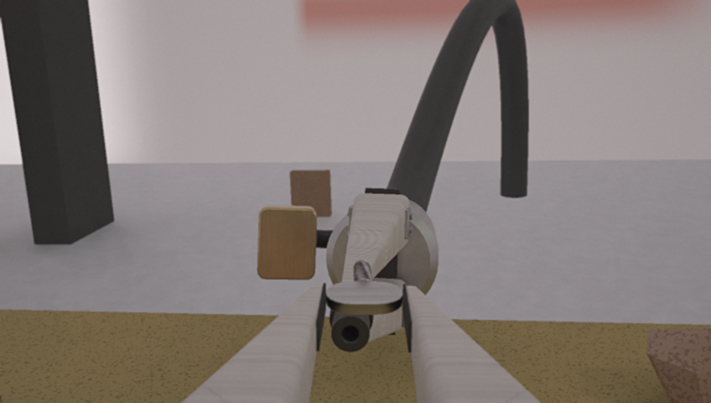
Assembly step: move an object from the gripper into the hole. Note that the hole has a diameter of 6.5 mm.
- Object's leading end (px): (361, 267)
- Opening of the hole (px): (350, 334)
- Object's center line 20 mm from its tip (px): (363, 291)
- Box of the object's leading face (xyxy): [353, 259, 370, 275]
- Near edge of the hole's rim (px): (350, 326)
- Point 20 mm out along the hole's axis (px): (348, 360)
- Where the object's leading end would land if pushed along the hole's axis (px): (362, 257)
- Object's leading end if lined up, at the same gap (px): (349, 347)

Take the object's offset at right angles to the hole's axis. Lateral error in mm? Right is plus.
3.0 mm

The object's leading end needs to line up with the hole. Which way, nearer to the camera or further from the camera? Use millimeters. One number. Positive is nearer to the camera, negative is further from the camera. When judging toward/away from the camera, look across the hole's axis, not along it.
-29.8

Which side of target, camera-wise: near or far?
Near.

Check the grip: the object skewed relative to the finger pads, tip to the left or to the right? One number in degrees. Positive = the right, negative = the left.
-2

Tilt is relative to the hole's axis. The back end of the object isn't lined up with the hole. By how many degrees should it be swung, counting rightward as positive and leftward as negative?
-2°

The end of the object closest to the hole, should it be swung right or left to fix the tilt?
It should be swung right.

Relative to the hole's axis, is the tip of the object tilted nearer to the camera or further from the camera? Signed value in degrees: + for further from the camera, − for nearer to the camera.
-2
